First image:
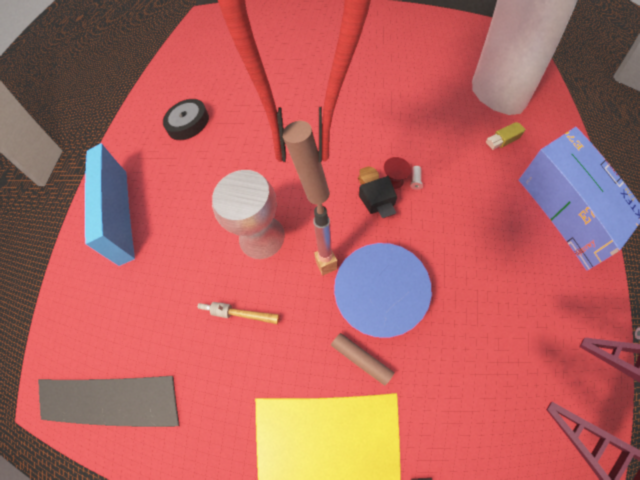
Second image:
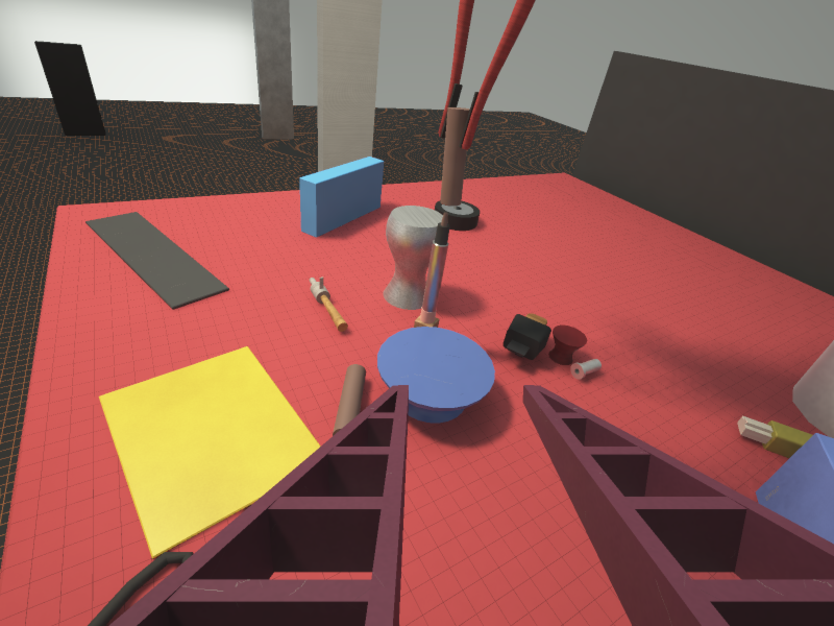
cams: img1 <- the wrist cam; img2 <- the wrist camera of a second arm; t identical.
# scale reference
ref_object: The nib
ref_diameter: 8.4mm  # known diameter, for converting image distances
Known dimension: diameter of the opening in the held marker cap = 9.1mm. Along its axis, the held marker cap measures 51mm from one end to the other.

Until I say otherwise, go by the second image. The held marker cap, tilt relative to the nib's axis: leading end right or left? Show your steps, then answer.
Leading end at [450, 203]
50 mm back along its center line: [459, 111]
If it were straight, that would be at [466, 112]
The difference has a component of 7.8 px left
At about 1.87 px/mm, that's 7.8 / 1.87 = 4.2 mm
Its top leans asin(4.2 / 50) = 5° that way, so its leading end points right
Answer: right

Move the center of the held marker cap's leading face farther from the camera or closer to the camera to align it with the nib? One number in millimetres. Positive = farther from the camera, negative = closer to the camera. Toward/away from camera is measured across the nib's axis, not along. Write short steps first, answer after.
The second image: leading end at [450, 203], nib at [446, 213]
The first image: leading end at [318, 194], nib at [319, 204]
Let g be the gap along the axis, d the offset away from the second image's camera, and s the offset to the right in the second image
s ≈ 1.6 mm
In the second image it looks 6.0 mm out along the axis: 0.93 g + 0.37 d = 6.0
In the first image it looks -0.2 mm across the axis (right is positive): -0.64 d + 0.77 s = -0.2
Solving: g = 5.6 mm, d = 2.2 mm
Answer: -2.2

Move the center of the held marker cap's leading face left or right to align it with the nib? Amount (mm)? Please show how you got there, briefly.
Leading end at [450, 203], nib at [446, 213]
Gap along the axis ≈ 5.6 mm
Pushed straight on, it lands at [448, 212]
Its miss has a component of 2.7 px right
Scale that way ≈ 1.66 px/mm
Offset = 2.7 / 1.66 = 1.6 mm
Answer: left, 1.6 mm

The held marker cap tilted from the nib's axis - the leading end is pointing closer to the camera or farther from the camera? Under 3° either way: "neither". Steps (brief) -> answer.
If it were straight, the held marker cap would be seen about 70° from end-on
It's seen about 75° from end-on
Its top leans 75 - 70 = 5° farther from the camera, so its leading end points closer to the camera
Answer: closer
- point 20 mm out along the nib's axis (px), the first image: [317, 184]
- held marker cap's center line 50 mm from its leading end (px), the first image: [297, 133]
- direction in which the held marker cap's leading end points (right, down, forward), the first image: [0.17, 0.40, 0.90]
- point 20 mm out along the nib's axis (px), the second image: [451, 180]
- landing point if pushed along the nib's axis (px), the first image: [319, 199]

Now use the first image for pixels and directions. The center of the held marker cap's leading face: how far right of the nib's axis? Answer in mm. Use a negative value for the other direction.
-0.2
